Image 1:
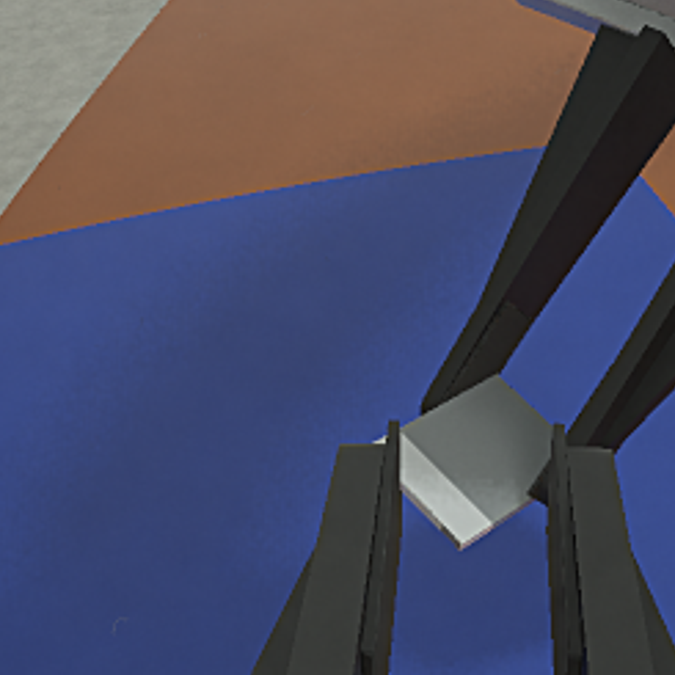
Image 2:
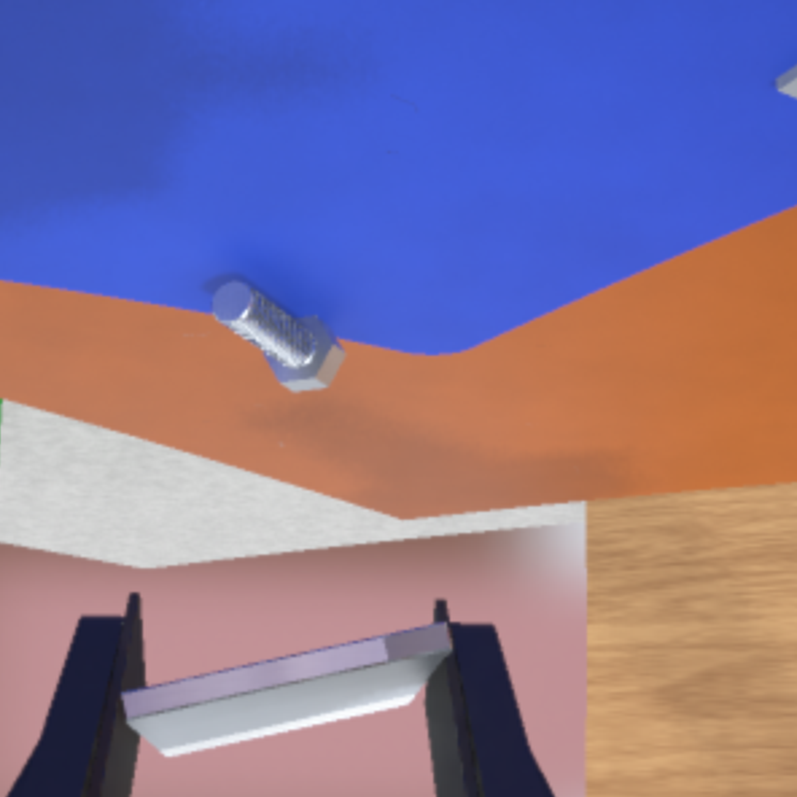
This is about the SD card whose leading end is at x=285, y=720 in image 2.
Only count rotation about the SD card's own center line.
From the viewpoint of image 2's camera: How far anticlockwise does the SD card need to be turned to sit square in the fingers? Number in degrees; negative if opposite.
-14

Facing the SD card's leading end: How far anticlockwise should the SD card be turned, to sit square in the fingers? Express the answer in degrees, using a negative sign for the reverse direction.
14

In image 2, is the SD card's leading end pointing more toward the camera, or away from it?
Away

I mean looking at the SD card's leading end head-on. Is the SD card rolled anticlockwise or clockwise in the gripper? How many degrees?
Clockwise, 14°
